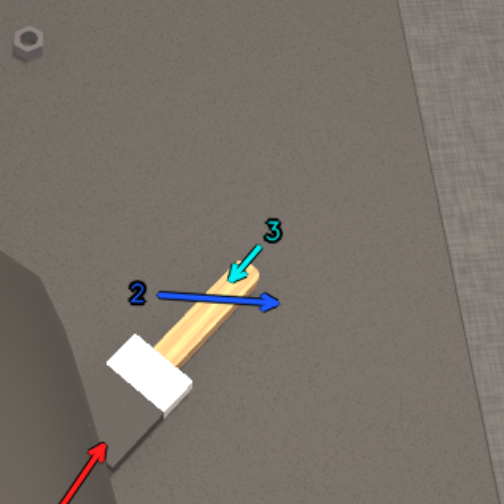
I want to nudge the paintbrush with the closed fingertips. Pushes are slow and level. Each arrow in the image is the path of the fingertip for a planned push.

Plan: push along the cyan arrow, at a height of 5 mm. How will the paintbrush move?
It slides along with almost no turn.
